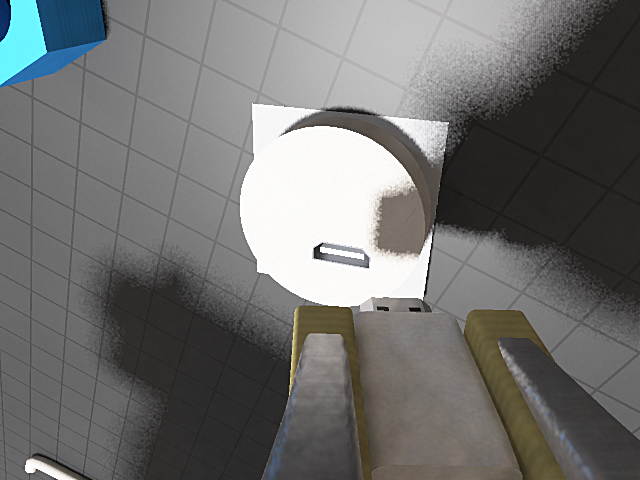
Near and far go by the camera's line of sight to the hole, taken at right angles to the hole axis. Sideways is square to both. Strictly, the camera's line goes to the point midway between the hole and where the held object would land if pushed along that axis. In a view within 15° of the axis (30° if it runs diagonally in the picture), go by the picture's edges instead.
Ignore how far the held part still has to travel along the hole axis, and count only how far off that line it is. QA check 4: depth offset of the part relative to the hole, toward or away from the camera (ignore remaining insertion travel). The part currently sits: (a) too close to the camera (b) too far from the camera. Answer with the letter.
a

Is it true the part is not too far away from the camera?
Yes

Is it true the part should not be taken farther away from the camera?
No

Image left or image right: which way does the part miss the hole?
Image right

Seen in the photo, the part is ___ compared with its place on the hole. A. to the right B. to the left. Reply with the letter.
A

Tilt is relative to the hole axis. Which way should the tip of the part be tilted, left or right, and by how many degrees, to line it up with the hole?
Right, 17 degrees
